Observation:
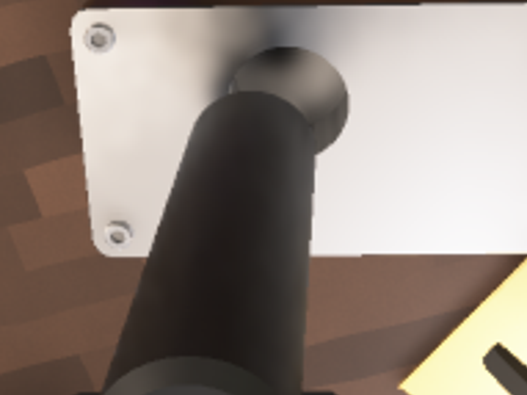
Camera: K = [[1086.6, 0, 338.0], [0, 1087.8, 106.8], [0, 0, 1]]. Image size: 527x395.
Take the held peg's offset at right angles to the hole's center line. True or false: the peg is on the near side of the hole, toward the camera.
False
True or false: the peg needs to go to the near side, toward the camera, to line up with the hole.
True
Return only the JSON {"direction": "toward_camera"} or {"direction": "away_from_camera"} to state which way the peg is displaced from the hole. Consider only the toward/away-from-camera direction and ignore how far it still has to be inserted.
{"direction": "away_from_camera"}
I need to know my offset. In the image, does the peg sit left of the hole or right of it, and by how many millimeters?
Left of it, 4.9 mm
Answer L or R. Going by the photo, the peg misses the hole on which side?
L
